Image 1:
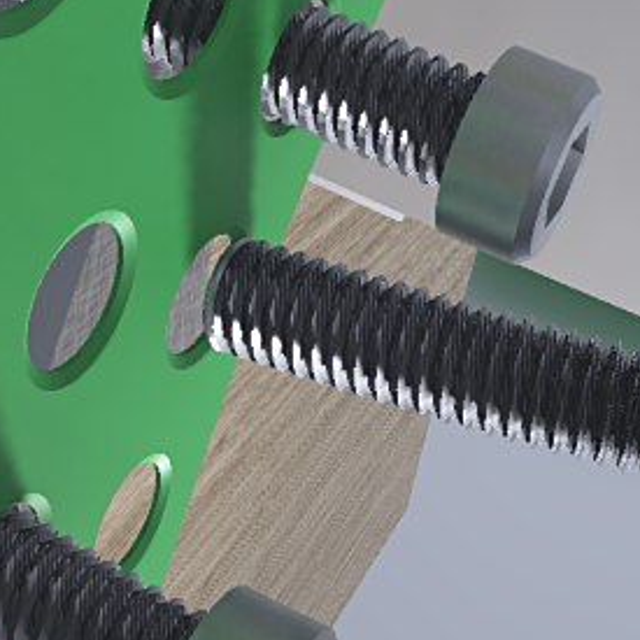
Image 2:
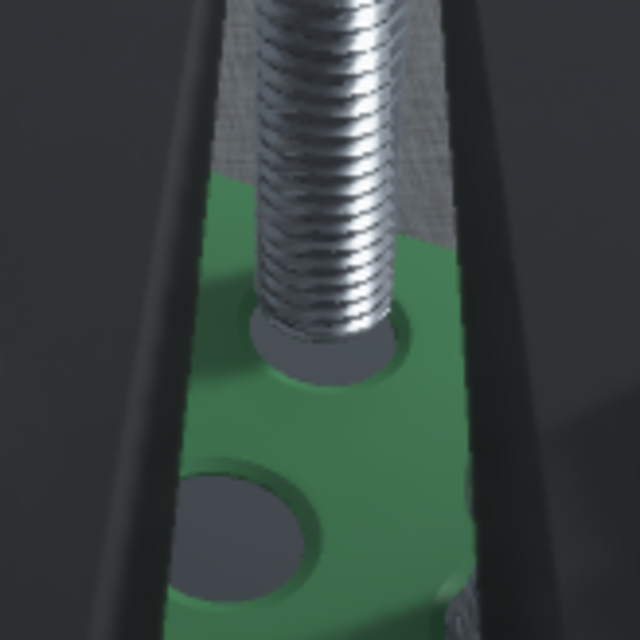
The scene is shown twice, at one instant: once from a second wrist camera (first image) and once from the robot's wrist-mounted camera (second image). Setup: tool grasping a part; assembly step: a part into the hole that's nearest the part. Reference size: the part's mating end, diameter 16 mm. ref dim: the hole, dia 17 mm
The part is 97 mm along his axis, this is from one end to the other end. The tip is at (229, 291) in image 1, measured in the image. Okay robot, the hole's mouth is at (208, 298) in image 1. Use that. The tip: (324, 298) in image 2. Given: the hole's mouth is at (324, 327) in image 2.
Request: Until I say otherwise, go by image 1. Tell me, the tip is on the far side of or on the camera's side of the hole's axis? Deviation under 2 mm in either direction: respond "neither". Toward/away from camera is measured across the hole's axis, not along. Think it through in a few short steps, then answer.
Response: Image 1: tip at (229, 291), hole at (208, 298)
Image 2: tip at (324, 298), hole at (324, 327)
Let g be the gap along the axis, d the offset away from image 1's camera, and s the offset downward in image 1
s ≈ -2.0 mm
In image 1 it looks 2.2 mm out along the axis: 0.93 g + 0.38 d = 2.2
In image 2 it looks 3.4 mm out along the axis: 0.66 g + 0.71 d - 0.24 s = 3.4
Solving: g = 1.1 mm, d = 3.1 mm
Answer: far side
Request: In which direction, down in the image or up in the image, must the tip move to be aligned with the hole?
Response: down
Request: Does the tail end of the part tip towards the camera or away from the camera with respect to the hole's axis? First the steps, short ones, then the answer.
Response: If it were straight, the part would be seen about 69° from end-on
It's seen about 66° from end-on
Its tail end leans 69 - 66 = 3° towards the camera, so its tip points away from the camera
Answer: towards
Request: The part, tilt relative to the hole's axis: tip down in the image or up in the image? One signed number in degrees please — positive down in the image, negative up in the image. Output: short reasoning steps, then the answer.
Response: Tip at (229, 291)
50 mm back along its center line: (593, 399)
If it were straight, that would be at (577, 450)
The difference has a component of 52.7 px up in the image
At about 8.04 px/mm, that's 52.7 / 8.04 = 6.6 mm
Its tail end leans asin(6.6 / 50) = 8° that way, so its tip points down in the image
Answer: 8
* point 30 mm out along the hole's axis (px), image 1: (412, 395)
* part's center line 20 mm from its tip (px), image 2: (327, 179)
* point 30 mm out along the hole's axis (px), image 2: (369, 148)
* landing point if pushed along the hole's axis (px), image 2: (322, 304)
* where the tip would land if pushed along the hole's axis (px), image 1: (222, 288)
